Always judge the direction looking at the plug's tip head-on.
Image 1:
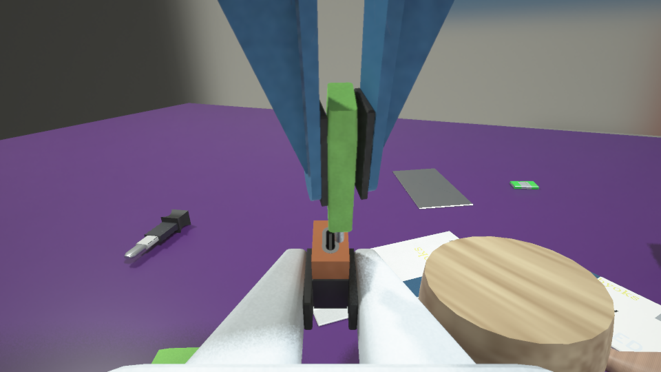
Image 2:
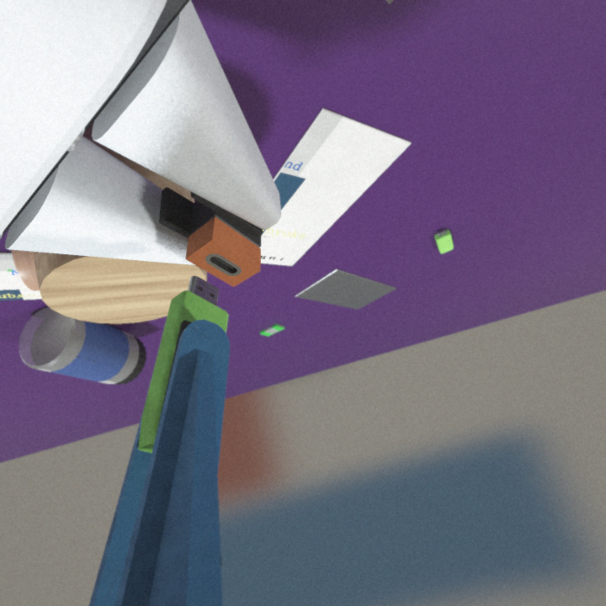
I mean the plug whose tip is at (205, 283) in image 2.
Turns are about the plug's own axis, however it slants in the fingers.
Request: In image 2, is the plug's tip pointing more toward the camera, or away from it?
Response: away

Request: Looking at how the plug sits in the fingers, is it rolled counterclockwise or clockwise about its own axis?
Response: counterclockwise
